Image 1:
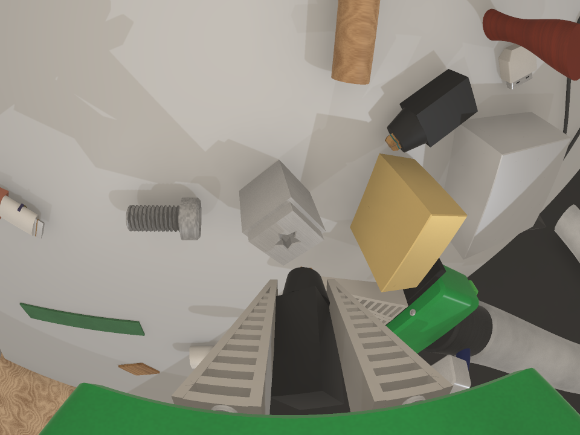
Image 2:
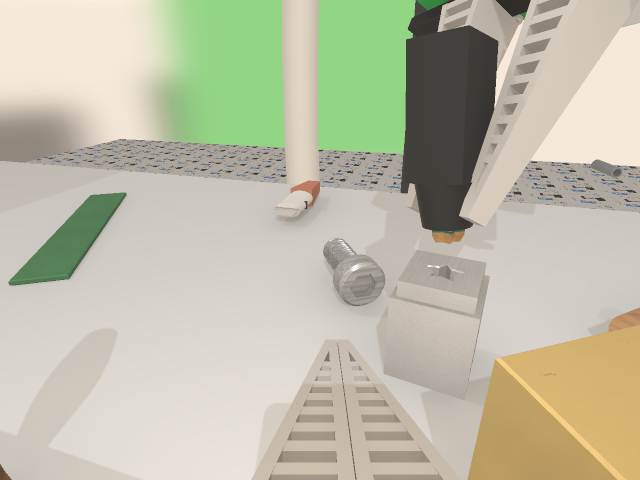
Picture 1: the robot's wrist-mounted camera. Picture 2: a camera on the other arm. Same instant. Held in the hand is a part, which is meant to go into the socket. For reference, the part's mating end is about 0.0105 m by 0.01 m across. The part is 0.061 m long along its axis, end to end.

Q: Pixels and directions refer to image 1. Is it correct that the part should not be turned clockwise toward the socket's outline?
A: Yes
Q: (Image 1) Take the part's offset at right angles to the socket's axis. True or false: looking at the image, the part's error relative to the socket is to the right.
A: True
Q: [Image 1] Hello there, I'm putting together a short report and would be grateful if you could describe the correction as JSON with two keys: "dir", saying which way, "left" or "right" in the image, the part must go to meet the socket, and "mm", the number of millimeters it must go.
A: {"dir": "left", "mm": 3.9}
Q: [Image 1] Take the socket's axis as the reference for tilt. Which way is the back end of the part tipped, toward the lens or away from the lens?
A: Toward the lens
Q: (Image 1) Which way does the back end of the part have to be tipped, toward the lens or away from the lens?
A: Away from the lens
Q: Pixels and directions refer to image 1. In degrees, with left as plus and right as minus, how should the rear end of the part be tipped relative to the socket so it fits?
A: -10°
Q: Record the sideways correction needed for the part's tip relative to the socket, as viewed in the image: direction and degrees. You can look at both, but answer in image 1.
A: Left, 10°
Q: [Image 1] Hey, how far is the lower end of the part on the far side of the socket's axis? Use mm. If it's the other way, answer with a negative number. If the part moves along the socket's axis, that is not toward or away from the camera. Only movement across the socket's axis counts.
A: 6.8
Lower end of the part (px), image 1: (304, 271)
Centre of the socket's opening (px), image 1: (287, 241)
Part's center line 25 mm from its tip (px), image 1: (306, 316)
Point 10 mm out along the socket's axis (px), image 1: (291, 256)
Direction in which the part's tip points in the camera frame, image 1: [0.00, -0.62, 0.79]
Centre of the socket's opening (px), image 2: (443, 271)
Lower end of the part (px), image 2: (446, 241)
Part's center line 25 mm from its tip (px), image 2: (449, 165)
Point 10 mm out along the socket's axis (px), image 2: (447, 246)
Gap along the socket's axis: 15.6 mm
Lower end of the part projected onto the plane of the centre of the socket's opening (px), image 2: (441, 281)
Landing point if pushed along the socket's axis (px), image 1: (297, 247)
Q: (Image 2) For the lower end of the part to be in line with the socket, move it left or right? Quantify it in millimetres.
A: 0.5 mm right
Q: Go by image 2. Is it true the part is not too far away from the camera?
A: Yes
